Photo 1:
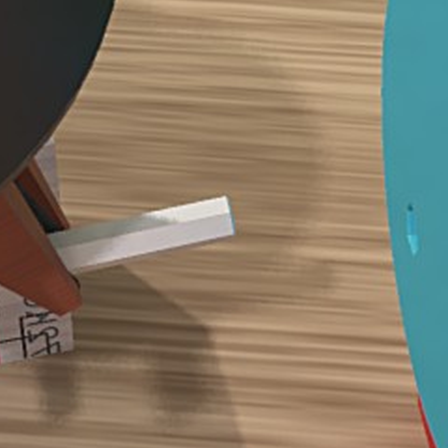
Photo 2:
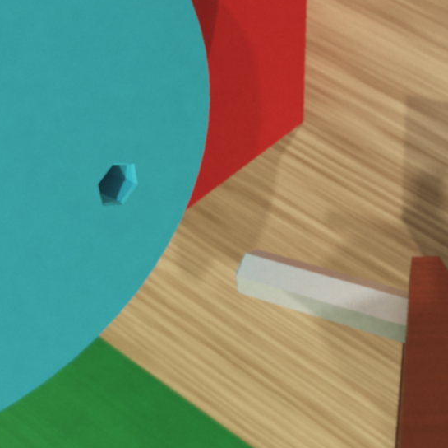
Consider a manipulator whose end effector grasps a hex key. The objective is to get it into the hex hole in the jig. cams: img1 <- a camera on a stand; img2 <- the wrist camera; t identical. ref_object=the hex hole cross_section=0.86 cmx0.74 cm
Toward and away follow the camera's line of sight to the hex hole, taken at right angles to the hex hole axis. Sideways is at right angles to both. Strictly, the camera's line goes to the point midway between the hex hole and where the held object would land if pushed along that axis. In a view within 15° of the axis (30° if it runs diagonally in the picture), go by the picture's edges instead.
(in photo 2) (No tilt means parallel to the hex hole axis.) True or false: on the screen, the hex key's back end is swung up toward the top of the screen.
True

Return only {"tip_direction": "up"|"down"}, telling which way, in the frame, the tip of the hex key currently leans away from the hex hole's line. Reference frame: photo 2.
{"tip_direction": "down"}

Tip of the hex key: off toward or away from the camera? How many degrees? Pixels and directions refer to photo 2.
Toward, 2°

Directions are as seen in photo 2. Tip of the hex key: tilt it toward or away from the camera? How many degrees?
Away, 2°

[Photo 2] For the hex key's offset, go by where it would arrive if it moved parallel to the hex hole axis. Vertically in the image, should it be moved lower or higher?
Higher

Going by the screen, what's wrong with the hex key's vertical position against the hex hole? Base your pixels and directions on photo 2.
It's low

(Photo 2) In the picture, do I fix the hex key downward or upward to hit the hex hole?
Fix it upward in the picture.
